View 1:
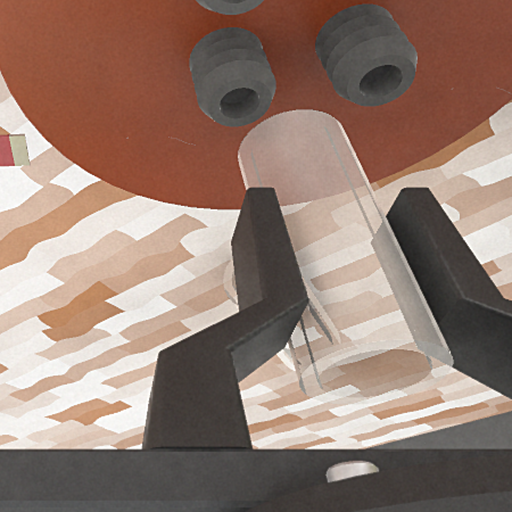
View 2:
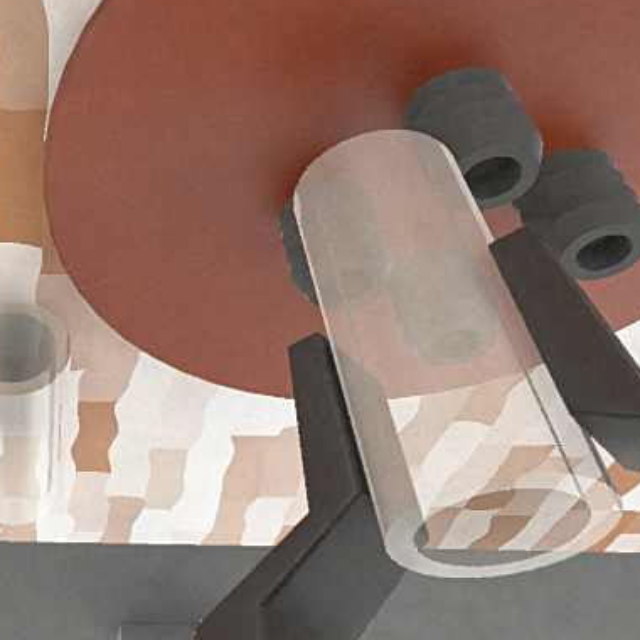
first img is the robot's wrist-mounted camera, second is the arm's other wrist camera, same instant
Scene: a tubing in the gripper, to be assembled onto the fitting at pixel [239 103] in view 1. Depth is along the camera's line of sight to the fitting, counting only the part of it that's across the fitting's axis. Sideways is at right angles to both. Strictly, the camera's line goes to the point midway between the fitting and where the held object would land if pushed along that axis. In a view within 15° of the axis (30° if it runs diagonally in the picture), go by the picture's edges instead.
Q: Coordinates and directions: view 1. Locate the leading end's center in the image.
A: (290, 148)

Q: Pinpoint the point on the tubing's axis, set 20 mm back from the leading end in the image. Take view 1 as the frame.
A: (317, 222)

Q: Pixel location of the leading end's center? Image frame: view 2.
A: (373, 191)

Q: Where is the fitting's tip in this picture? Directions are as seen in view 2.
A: (491, 178)

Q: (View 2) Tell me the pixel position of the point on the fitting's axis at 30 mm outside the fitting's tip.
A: (583, 352)

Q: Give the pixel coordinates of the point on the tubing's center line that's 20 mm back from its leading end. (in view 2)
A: (414, 301)

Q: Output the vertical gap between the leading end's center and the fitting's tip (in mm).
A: 1.6

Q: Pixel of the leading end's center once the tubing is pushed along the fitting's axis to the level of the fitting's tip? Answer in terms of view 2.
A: (370, 183)

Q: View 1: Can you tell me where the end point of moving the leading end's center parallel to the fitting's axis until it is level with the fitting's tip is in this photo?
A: (288, 143)

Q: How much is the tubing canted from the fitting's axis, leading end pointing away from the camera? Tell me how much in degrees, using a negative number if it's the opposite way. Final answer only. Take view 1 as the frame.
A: 0

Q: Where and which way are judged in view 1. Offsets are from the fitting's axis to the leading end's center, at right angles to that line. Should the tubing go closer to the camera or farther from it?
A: Closer

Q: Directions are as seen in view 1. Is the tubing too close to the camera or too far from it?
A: Too far

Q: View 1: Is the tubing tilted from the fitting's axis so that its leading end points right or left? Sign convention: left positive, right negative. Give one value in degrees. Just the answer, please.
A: 0

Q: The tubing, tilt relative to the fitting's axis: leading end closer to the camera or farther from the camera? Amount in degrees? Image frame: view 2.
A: 0°

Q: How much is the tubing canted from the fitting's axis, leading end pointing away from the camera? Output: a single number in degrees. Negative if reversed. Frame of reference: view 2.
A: 0
